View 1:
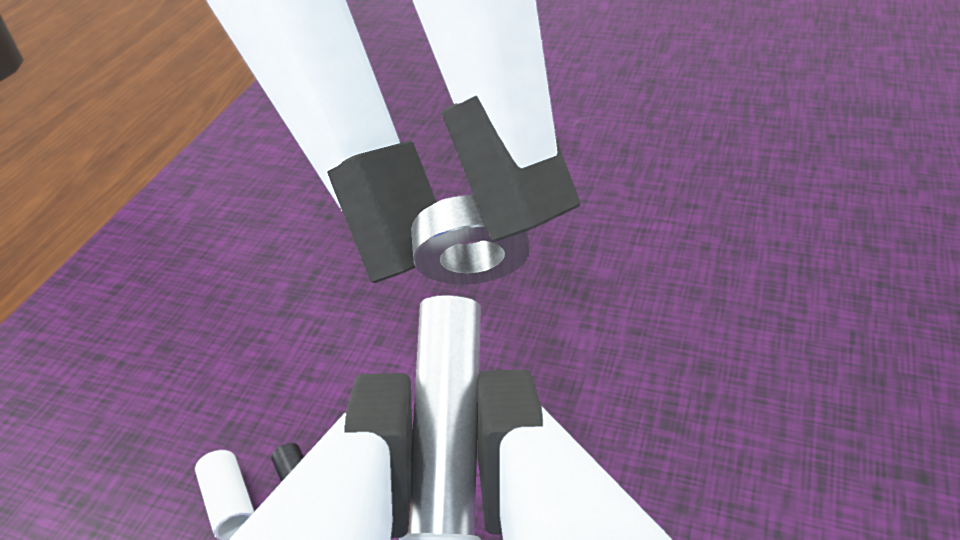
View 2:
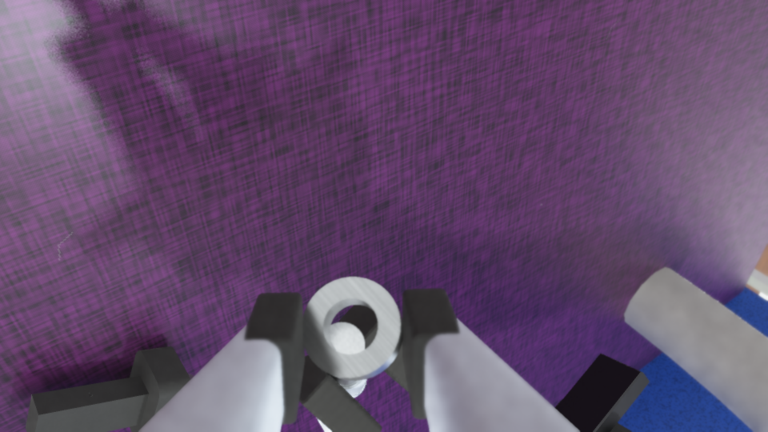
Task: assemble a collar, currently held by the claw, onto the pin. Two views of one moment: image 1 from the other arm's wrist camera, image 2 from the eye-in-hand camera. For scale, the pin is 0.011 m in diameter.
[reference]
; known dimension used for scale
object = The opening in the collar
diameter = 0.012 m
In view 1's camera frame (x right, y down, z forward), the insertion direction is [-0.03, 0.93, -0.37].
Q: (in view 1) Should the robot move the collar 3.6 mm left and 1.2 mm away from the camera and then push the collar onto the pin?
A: Not yet. Tilt the collar's back end 7.1 deg right and 7.2 deg toward the camera, pivoting on its leading end. Then make that move, and slide it straight on.

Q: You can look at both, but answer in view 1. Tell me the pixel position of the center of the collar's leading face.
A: (472, 257)

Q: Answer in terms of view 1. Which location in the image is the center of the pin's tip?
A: (450, 306)

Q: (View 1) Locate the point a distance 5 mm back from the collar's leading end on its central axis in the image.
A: (469, 234)

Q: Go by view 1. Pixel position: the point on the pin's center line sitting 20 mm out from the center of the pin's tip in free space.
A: (454, 206)

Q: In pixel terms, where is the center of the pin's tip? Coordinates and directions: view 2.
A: (341, 345)

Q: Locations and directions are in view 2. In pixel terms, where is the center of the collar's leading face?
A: (355, 331)

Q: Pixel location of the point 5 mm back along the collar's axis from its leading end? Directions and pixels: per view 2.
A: (351, 327)

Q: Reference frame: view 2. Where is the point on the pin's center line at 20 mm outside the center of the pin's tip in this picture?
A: (339, 330)

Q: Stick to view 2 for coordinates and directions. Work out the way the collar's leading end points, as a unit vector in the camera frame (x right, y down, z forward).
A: [0.14, 0.33, 0.93]

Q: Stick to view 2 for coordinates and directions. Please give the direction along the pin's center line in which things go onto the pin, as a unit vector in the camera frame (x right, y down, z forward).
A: [-0.04, 0.34, 0.94]

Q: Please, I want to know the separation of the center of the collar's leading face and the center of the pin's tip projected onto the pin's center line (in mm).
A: 9.2

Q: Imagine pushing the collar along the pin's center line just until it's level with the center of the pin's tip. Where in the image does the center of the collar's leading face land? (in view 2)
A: (356, 337)

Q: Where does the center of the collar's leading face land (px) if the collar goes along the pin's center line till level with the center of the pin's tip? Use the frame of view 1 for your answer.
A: (470, 304)

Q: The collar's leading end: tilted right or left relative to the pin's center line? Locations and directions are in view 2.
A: right

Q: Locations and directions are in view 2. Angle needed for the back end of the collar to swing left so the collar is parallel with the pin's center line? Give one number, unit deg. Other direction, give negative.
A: -10.1

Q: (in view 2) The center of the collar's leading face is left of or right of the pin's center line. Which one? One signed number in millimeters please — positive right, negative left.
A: 3.4

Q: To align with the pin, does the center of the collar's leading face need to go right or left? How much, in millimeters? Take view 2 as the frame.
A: 3.4 mm left
